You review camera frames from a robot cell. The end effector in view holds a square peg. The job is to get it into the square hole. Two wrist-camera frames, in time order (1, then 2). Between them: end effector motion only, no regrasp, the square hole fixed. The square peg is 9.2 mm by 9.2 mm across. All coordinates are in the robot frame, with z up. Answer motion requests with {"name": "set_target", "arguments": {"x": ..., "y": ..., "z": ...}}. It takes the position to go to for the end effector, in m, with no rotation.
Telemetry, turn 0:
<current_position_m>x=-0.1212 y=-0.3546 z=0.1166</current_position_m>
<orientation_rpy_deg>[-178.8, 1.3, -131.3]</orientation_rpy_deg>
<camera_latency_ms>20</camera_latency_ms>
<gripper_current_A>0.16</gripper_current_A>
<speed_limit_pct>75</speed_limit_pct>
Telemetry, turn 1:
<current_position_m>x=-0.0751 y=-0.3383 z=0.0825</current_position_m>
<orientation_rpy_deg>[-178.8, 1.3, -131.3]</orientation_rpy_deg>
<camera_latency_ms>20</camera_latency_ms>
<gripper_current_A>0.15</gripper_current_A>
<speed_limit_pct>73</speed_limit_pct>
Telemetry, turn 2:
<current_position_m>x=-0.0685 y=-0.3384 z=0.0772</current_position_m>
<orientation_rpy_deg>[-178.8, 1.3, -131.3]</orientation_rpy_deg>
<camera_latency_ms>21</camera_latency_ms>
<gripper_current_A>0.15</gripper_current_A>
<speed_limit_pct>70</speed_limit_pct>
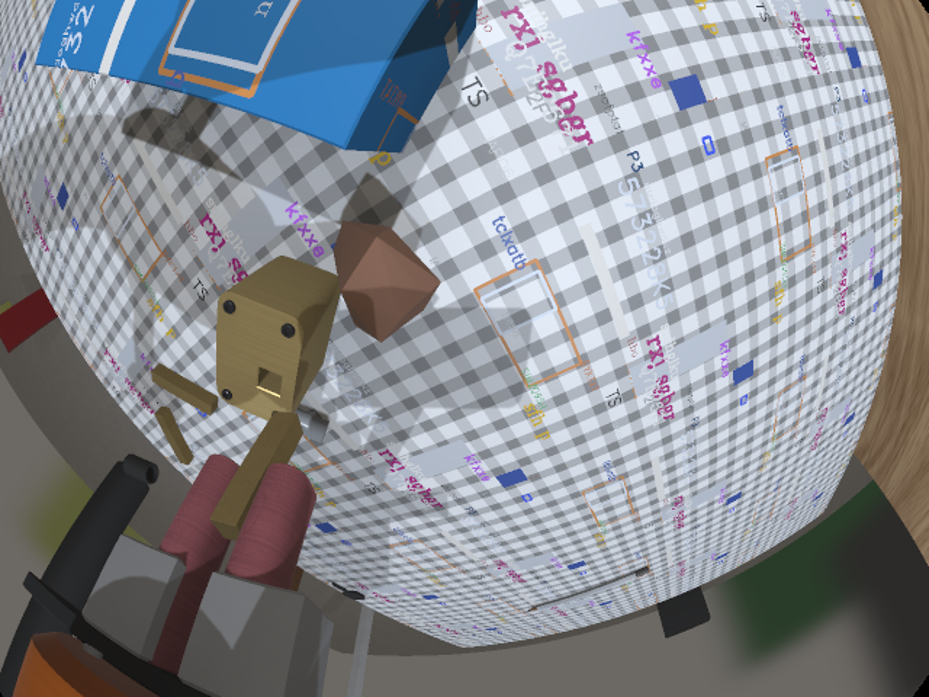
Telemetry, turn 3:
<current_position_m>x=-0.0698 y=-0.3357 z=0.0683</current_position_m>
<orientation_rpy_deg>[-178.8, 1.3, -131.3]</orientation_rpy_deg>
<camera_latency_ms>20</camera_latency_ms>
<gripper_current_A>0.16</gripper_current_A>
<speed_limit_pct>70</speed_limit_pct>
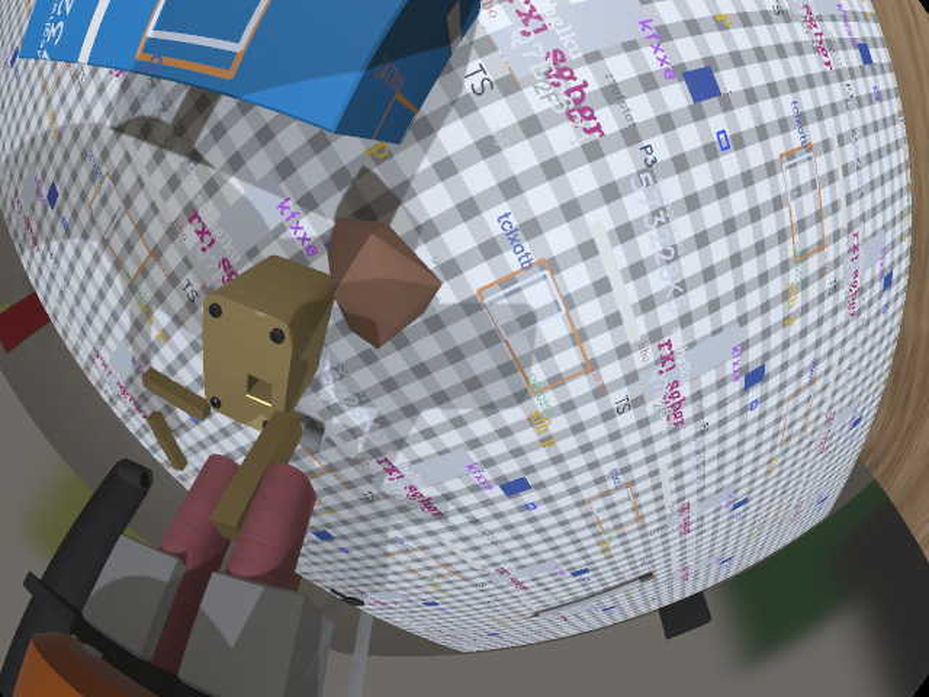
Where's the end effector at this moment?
x=-0.0698 y=-0.3357 z=0.0683
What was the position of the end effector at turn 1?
x=-0.0751 y=-0.3383 z=0.0825
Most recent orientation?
[-178.8, 1.3, -131.3]
